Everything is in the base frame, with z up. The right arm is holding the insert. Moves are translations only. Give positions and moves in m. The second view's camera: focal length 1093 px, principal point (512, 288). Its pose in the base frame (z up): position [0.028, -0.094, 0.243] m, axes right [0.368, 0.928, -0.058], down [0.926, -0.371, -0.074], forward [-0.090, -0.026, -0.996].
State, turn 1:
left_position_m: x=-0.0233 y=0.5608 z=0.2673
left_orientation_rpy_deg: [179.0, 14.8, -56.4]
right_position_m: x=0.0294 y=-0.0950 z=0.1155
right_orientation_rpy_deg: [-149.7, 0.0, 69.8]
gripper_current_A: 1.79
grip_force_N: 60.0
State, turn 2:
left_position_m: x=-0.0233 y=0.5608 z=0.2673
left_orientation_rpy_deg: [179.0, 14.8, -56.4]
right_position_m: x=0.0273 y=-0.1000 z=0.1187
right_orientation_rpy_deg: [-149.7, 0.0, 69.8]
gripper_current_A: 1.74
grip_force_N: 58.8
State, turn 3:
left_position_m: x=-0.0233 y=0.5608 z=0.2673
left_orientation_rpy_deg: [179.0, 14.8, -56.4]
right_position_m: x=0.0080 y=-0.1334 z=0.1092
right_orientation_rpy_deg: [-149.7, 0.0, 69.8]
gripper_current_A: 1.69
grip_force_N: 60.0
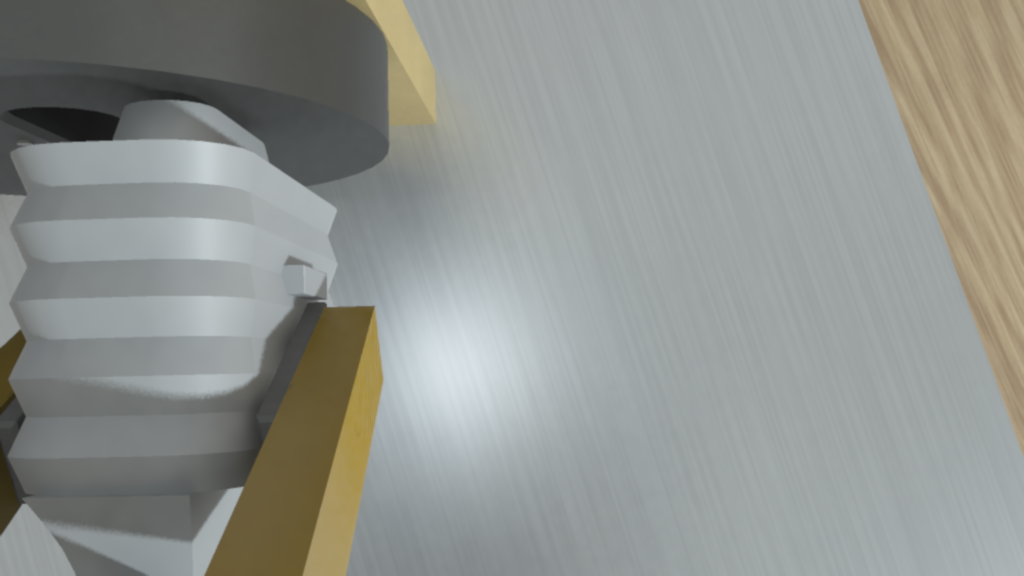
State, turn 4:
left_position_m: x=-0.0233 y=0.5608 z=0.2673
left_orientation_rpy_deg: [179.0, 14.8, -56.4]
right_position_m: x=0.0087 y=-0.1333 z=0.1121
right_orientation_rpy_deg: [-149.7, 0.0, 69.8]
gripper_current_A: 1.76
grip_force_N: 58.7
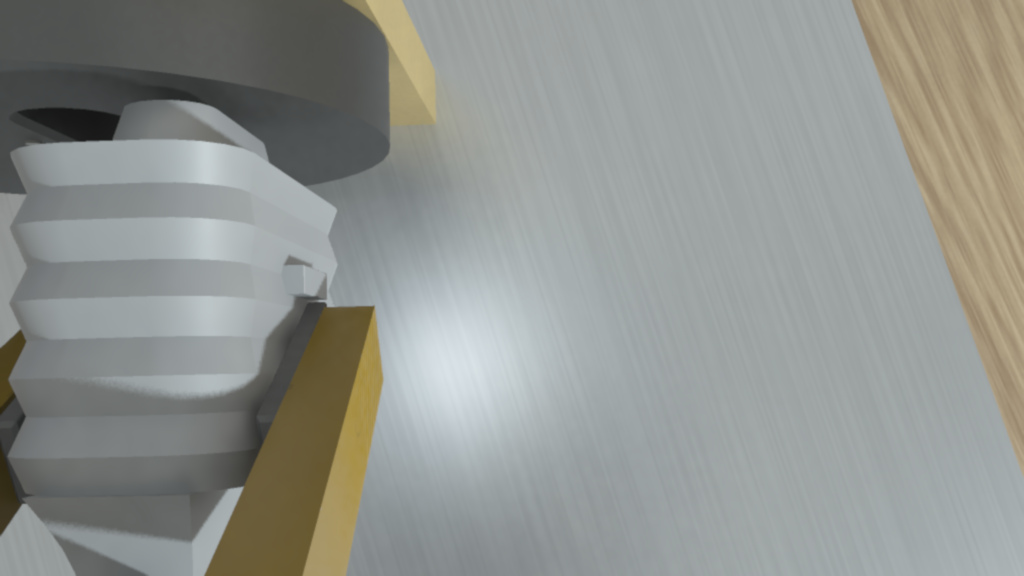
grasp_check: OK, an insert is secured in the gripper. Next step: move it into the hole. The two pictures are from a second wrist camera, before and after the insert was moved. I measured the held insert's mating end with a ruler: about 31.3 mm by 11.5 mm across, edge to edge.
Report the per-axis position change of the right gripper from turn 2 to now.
x=-0.0186 y=-0.0333 z=-0.0066
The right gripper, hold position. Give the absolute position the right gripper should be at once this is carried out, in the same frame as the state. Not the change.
x=0.0087 y=-0.1333 z=0.1121
